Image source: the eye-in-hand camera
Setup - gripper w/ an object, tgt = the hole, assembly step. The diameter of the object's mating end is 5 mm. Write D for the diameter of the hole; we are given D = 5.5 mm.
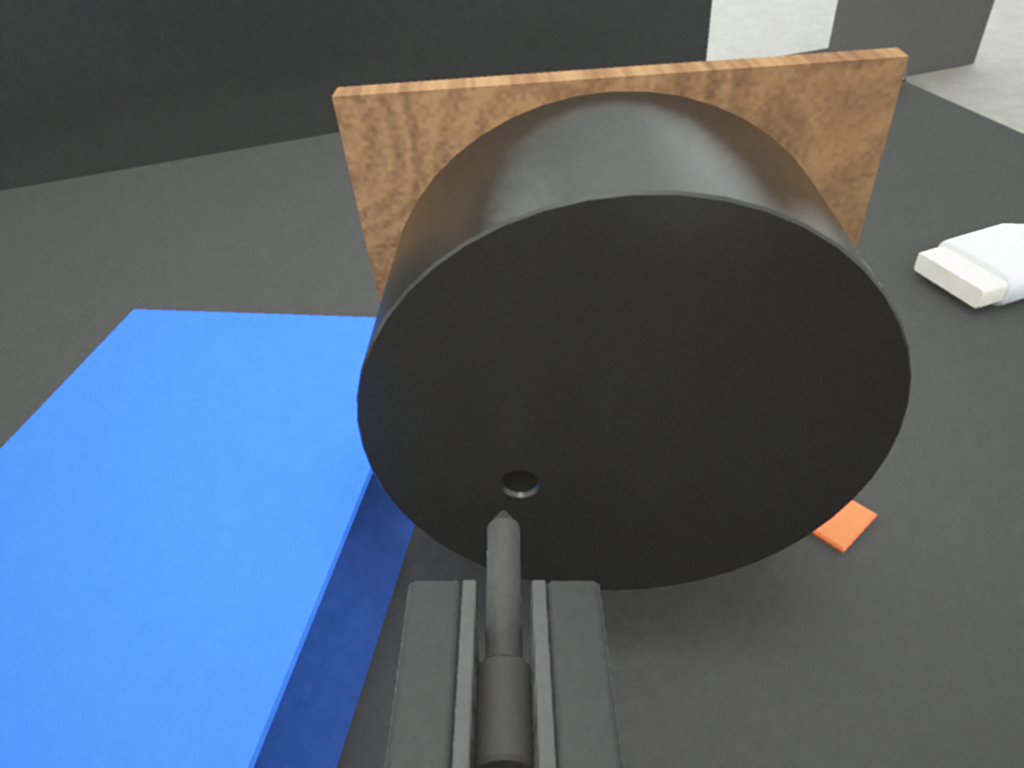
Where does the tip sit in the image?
(503, 512)

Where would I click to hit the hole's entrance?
(520, 484)

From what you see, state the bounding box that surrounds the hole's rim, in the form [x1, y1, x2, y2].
[503, 472, 537, 495]

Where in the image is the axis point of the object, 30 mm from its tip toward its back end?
(504, 698)

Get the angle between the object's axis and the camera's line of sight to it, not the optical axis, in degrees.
51°

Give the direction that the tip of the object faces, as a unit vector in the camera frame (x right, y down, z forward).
[0.00, -0.65, 0.76]

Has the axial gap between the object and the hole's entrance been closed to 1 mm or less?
No

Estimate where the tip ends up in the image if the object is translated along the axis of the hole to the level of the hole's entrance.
(504, 490)

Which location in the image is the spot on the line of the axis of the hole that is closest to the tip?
(519, 506)

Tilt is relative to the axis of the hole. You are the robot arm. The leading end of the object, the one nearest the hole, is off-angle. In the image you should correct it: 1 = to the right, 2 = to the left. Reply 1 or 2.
1

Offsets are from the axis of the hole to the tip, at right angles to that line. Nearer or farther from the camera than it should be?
farther

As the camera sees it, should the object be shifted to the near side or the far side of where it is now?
the near side

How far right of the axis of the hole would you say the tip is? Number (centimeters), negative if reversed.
-0.25

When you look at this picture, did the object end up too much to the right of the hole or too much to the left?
left

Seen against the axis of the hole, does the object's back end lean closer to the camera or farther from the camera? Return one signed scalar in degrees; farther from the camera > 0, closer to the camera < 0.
0
